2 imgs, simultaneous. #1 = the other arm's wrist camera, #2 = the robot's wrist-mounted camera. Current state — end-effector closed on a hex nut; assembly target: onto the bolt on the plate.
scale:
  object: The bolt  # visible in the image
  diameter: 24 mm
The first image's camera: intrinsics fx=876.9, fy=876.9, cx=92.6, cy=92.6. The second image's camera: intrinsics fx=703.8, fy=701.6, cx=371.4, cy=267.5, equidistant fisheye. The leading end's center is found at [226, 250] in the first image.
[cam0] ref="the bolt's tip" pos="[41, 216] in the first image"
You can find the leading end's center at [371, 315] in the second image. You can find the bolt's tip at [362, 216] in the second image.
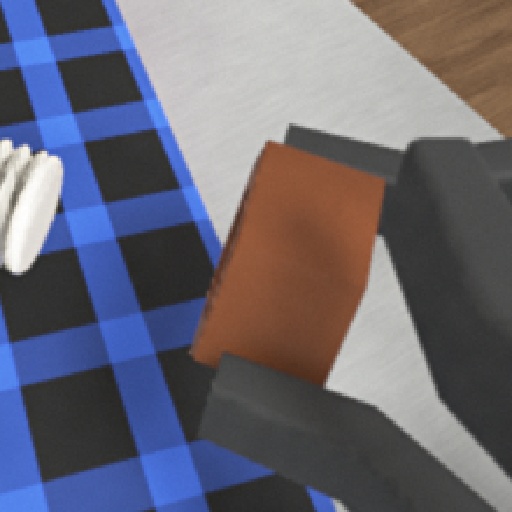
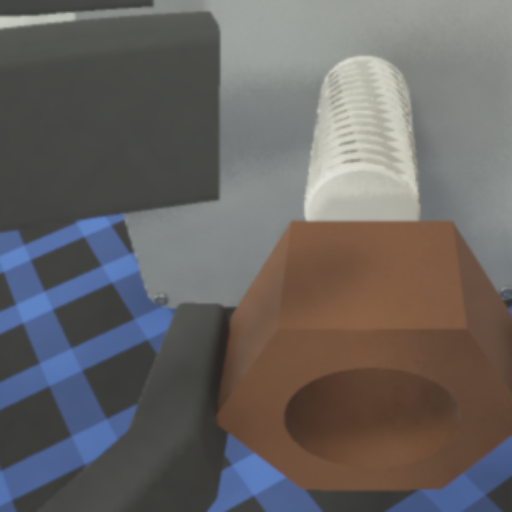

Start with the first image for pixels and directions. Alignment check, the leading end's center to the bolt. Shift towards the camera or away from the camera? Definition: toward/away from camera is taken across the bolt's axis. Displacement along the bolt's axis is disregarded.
away

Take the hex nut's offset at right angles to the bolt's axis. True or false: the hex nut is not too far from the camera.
True

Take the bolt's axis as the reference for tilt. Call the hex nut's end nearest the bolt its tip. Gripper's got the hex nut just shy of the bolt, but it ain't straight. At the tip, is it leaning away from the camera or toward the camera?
Toward

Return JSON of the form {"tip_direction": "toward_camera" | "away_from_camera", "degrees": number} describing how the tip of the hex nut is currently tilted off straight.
{"tip_direction": "toward_camera", "degrees": 3}

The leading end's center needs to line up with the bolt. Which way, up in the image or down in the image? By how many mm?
down, 4.8 mm

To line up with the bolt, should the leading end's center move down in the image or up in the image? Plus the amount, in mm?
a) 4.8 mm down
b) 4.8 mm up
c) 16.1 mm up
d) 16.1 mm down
a

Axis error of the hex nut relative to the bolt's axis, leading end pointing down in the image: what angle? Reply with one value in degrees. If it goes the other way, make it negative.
-2
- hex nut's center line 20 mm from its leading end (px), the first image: [336, 291]
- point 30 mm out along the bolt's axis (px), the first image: [193, 267]
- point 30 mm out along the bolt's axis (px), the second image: [360, 320]
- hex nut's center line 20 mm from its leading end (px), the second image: [372, 420]
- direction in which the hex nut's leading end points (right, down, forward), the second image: [0.00, -0.68, 0.73]
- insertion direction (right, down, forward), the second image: [0.00, -0.64, 0.77]
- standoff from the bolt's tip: 34.9 mm
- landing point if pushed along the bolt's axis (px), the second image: [371, 192]
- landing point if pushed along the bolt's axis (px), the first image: [45, 190]

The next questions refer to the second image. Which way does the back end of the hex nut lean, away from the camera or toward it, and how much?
Away from the camera, 3 degrees.

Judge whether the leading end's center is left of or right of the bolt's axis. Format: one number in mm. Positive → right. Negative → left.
1.8

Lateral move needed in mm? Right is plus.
-1.8 mm
